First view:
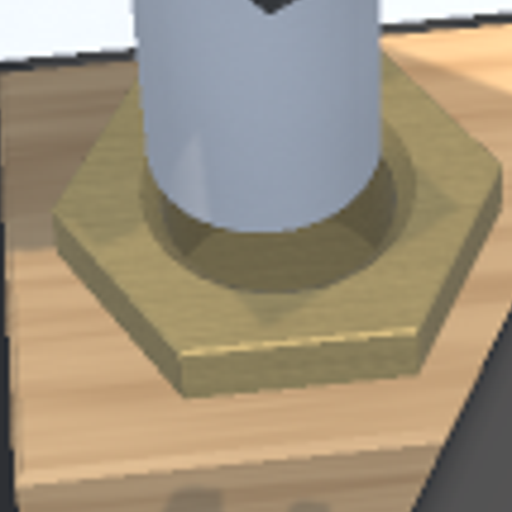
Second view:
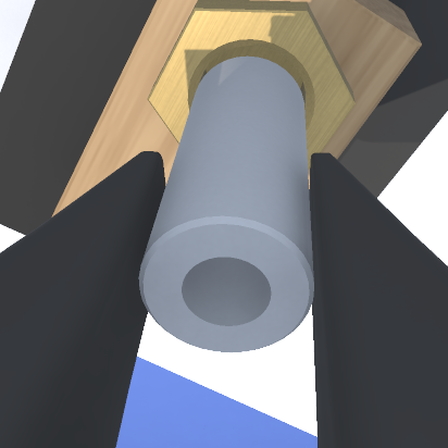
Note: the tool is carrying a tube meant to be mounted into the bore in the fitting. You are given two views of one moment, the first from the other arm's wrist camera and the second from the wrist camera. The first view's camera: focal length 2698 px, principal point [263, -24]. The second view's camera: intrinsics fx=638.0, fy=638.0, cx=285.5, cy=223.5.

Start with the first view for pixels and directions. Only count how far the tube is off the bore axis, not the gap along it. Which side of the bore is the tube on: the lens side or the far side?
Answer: the lens side
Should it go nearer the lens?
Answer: No
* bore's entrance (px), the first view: [277, 185]
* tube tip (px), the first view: [263, 141]
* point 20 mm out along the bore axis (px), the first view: [271, 52]
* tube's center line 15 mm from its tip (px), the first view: [258, 39]
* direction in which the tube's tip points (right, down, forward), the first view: [0.03, 0.70, 0.72]
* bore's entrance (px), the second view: [251, 102]
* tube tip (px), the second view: [249, 110]
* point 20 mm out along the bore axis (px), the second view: [246, 143]
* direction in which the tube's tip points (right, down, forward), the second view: [0.00, -0.55, 0.83]
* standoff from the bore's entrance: 7.9 mm
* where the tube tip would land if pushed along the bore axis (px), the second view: [251, 95]
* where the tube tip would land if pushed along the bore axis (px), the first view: [266, 192]
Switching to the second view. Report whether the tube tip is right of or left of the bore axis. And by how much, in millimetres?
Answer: left, 0.3 mm
